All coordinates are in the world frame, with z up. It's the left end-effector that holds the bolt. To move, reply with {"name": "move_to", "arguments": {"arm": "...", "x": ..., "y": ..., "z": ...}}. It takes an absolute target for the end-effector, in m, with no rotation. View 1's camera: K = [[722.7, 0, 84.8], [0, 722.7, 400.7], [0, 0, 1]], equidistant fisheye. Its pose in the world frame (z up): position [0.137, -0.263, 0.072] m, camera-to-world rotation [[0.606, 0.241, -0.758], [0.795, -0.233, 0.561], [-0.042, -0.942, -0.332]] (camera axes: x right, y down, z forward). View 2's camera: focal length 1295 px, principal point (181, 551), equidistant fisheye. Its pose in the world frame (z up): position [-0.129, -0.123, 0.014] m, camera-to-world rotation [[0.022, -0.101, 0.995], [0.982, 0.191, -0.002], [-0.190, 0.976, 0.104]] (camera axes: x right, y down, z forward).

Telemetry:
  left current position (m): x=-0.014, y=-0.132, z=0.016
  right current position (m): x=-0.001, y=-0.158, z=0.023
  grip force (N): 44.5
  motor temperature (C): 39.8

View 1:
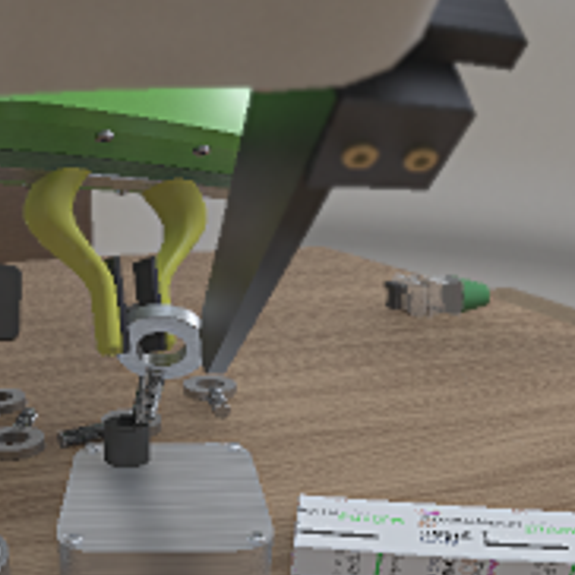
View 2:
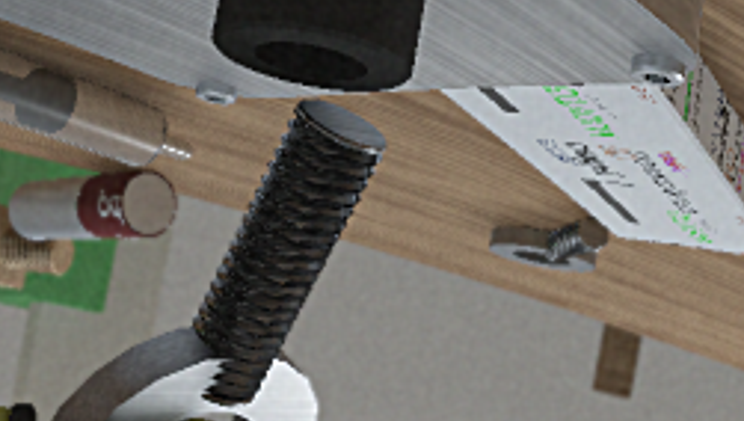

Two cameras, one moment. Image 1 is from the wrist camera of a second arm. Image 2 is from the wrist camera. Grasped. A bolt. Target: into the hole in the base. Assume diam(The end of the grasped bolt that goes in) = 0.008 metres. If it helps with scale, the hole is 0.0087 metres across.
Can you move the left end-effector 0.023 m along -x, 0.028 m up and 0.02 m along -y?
{"name": "move_to", "arguments": {"arm": "left", "x": -0.037, "y": -0.152, "z": 0.044}}

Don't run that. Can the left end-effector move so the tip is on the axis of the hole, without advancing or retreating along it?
{"name": "move_to", "arguments": {"arm": "left", "x": -0.018, "y": -0.136, "z": 0.016}}
